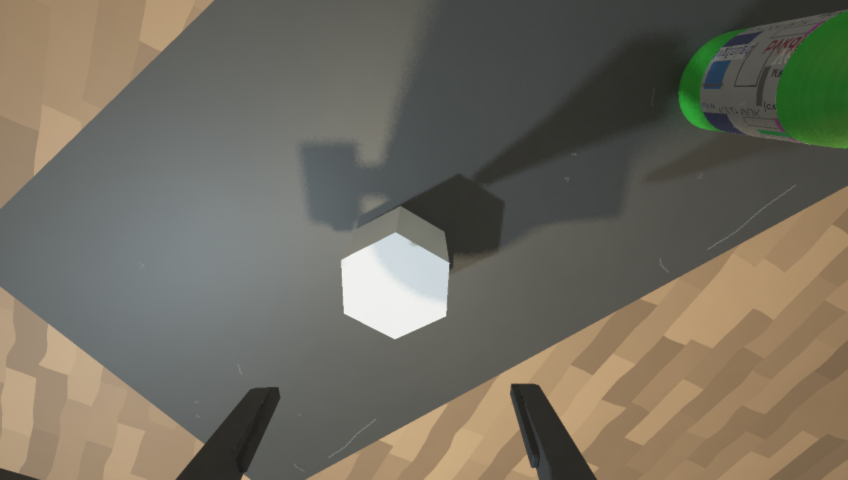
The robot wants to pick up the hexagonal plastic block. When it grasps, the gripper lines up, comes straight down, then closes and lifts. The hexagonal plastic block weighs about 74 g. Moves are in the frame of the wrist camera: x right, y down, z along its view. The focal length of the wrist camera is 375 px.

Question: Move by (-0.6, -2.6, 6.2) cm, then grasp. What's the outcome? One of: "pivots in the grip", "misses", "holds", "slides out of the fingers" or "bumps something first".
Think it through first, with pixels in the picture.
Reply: Open fingertips: (317, 286) and (469, 284)
Their height above the table: 3.4 cm
Way in: clear.
The fingers overlap it by 0.6 cm from their tips.
Width at the pads: 4.8 cm
Once gripped, the pads press on it head-on.
Weight: about 74 g
Center of mass: (397, 269), 0.2 cm horizontally from the middle of where it's gripped
The pads can hold that.
Answer: holds
